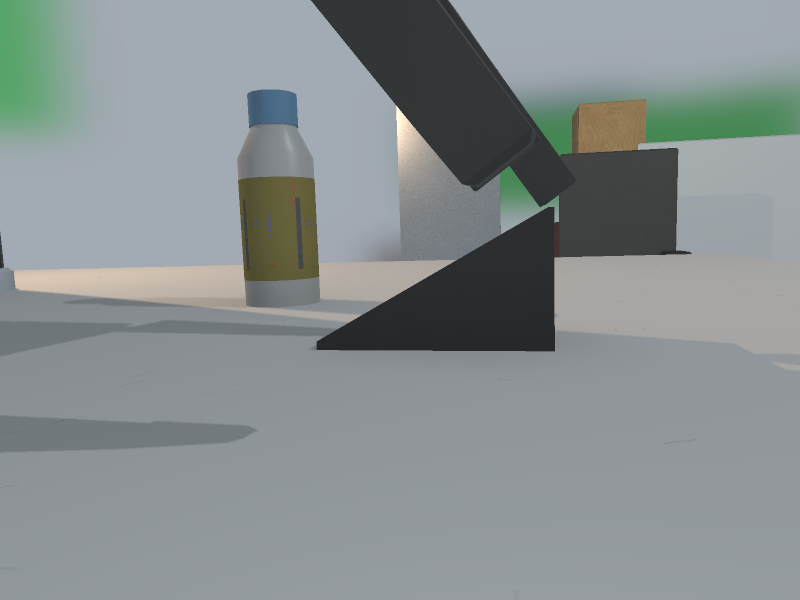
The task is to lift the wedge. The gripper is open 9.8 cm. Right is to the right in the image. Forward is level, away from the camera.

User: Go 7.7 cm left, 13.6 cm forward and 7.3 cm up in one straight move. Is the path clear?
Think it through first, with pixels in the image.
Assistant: Path of the gripper's tip: (540, 184) to (312, 58)
Height above the table: 5.1 cm to 12.4 cm
Nothing is in the way.
Answer: Yes.
